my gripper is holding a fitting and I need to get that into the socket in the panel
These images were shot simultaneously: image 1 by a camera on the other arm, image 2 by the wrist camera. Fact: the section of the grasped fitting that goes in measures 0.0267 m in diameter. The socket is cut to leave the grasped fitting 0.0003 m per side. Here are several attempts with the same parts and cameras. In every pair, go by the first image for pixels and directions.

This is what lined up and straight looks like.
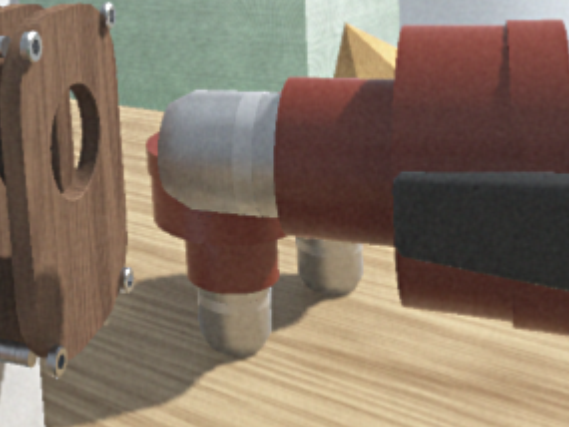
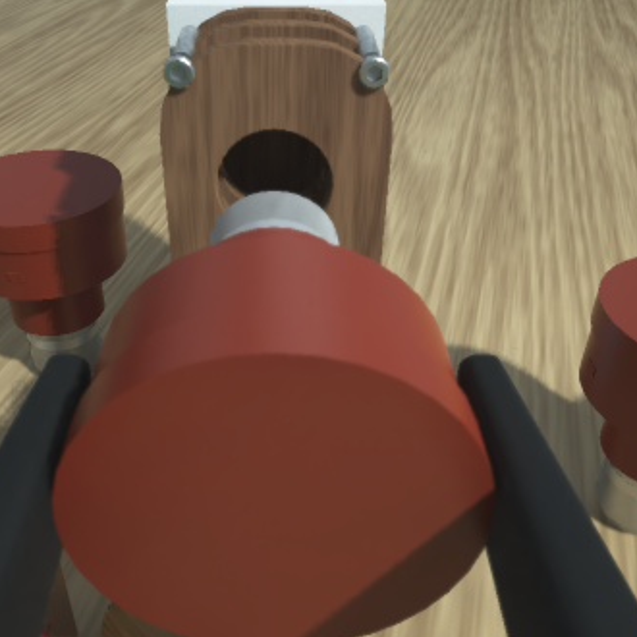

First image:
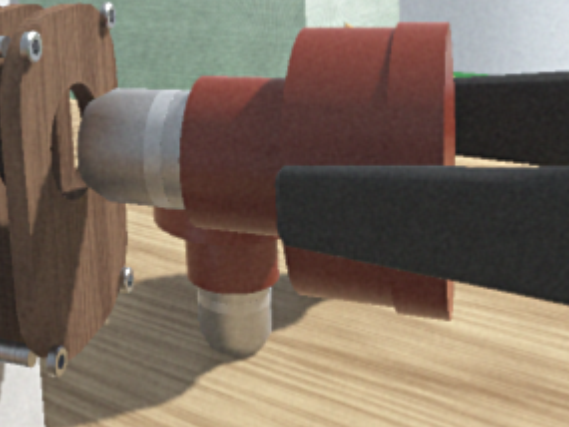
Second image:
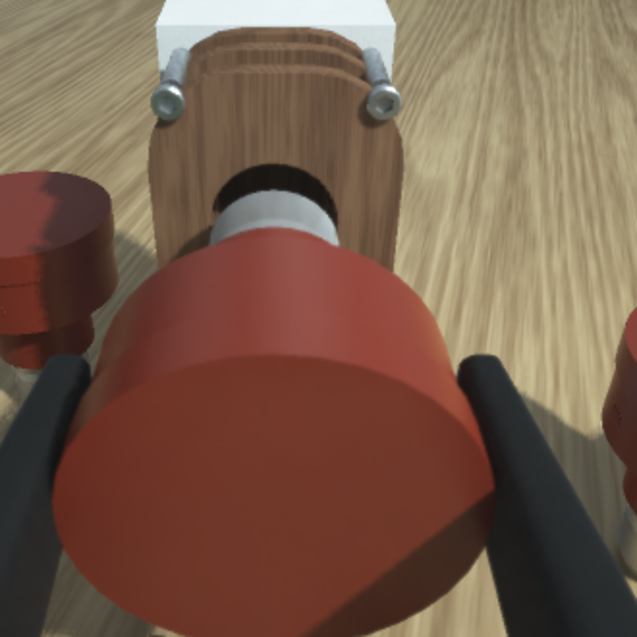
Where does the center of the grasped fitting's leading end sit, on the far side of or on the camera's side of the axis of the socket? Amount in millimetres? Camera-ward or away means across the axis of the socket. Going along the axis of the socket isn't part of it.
0.2 mm to the far side
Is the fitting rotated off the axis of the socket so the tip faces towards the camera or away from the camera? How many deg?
0°
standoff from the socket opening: 4.9 mm

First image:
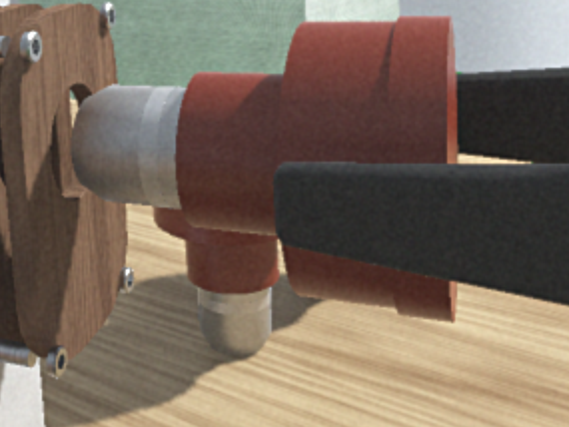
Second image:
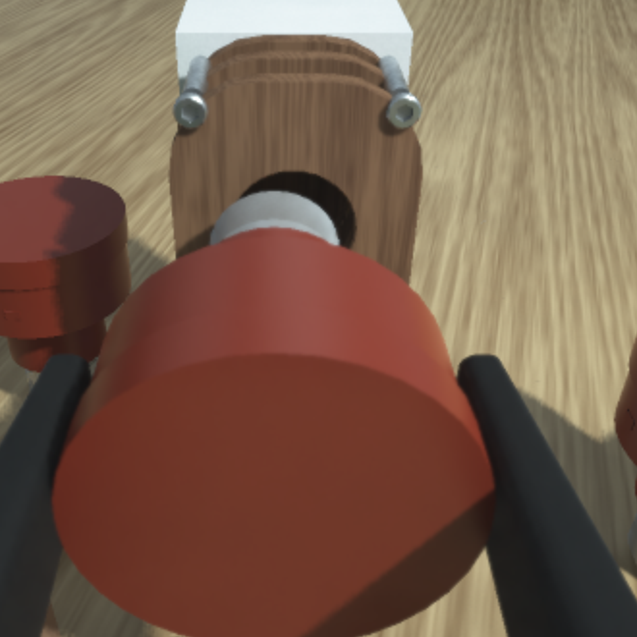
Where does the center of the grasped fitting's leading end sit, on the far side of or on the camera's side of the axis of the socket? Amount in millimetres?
4.3 mm to the camera's side
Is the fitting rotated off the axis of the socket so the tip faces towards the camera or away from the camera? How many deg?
0°
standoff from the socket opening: 5.5 mm

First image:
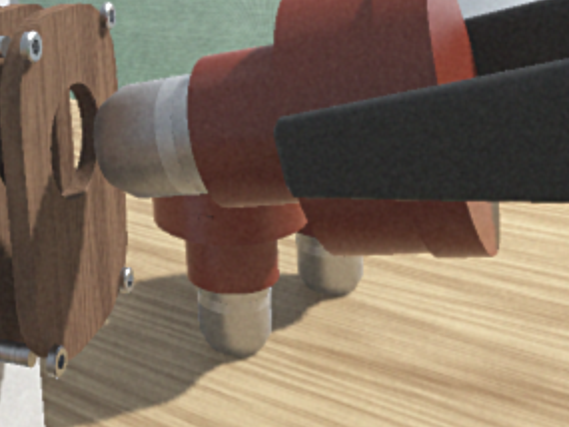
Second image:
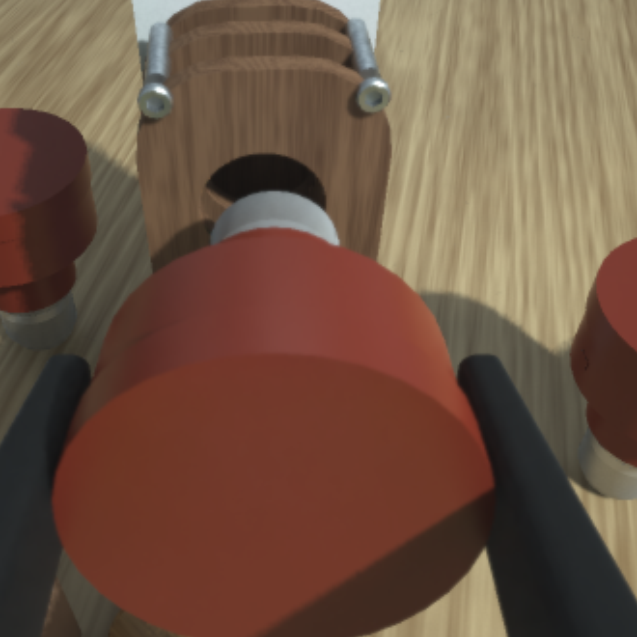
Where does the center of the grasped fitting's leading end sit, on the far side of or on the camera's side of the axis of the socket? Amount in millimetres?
2.1 mm to the far side
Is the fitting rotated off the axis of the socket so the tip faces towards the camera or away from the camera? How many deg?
7° away
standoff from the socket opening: 9.4 mm
